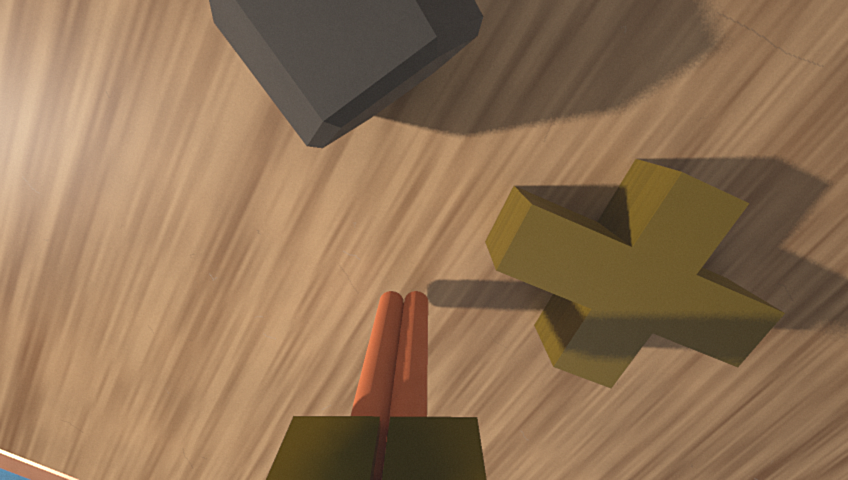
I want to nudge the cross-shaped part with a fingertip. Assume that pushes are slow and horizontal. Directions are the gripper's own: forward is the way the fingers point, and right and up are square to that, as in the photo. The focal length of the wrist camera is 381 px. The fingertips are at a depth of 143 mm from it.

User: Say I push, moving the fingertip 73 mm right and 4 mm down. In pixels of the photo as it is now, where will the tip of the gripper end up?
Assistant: (598, 313)

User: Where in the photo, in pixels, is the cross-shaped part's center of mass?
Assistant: (623, 274)

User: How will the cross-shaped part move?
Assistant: It slides, and turns counterclockwise by about 25° (seen from above).

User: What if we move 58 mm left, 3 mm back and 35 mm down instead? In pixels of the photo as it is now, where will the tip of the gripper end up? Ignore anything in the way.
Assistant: (261, 385)

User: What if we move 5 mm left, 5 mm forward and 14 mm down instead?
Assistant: (393, 329)

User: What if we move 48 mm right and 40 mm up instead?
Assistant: (543, 201)
